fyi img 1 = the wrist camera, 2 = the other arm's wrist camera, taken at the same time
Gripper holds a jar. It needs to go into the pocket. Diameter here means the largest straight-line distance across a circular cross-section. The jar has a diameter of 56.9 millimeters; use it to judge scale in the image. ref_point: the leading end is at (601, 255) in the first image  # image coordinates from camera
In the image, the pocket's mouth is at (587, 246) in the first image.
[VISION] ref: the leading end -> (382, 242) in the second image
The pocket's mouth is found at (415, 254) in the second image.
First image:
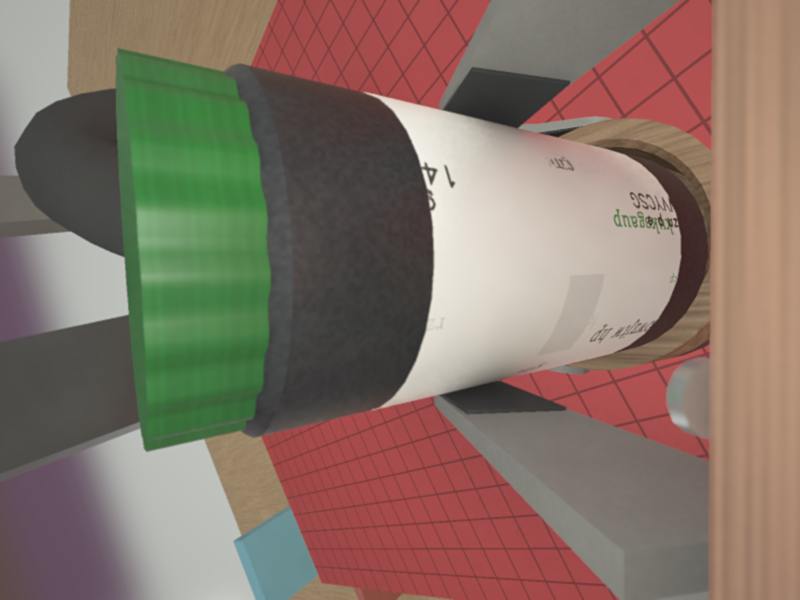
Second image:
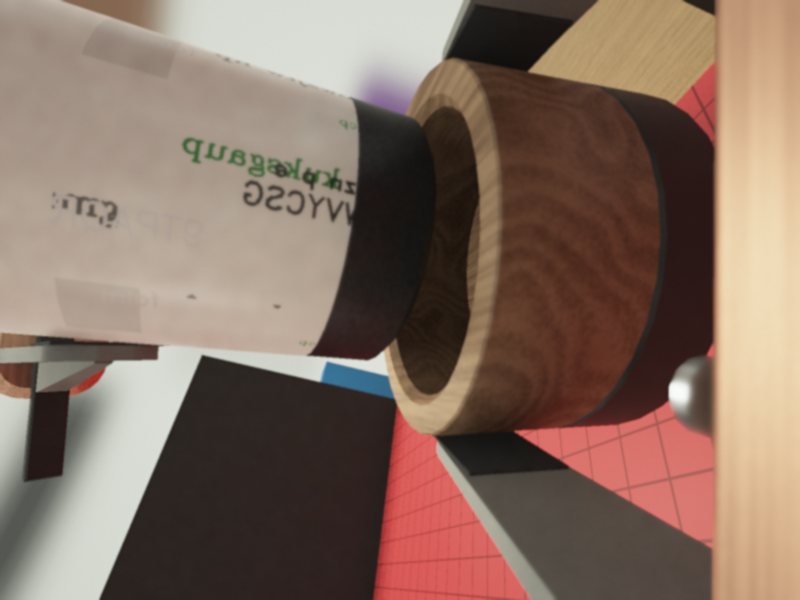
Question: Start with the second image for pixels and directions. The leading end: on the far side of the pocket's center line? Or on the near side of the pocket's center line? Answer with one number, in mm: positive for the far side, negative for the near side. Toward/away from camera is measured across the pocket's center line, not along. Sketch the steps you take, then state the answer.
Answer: The second image: leading end at (382, 242), pocket at (415, 254)
The first image: leading end at (601, 255), pocket at (587, 246)
Let g be the gap along the axis, d the offset away from the second image's camera, and s the offset downward in the second image
s ≈ -2.3 mm
In the second image it looks 8.0 mm out along the axis: 0.96 g + 0.29 d = 8.0
In the first image it looks -4.4 mm out along the axis: 0.42 g - 0.9 d + 0.07 s = -4.4
Solving: g = 6.1 mm, d = 7.5 mm
=> 7.5
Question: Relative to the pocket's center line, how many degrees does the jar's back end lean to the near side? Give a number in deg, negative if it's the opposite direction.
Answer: 7
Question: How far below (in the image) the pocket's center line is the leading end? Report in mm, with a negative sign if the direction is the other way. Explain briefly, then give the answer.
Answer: Leading end at (382, 242), pocket at (415, 254)
Gap along the axis ≈ 6.1 mm
Pushed straight in, it lands at (407, 244)
Its miss has a component of 10.0 px toward the top of the picture
Scale that way ≈ 4.27 px/mm
Offset = 10.0 / 4.27 = 2.3 mm
=> -2.3
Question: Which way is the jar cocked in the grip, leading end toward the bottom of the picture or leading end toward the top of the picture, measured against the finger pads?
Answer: Down
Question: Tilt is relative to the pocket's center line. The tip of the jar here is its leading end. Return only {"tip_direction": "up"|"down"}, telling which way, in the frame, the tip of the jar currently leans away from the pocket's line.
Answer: {"tip_direction": "down"}
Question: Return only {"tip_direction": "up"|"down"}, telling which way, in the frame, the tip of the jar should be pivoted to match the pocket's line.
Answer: {"tip_direction": "up"}
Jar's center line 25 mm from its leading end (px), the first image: (547, 256)
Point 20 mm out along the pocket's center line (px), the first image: (557, 238)
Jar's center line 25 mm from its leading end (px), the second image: (276, 221)
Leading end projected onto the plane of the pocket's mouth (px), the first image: (609, 257)
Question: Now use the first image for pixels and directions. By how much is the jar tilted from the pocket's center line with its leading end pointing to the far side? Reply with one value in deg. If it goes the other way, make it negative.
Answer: -7
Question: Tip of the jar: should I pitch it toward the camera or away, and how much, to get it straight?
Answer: Away, 7°
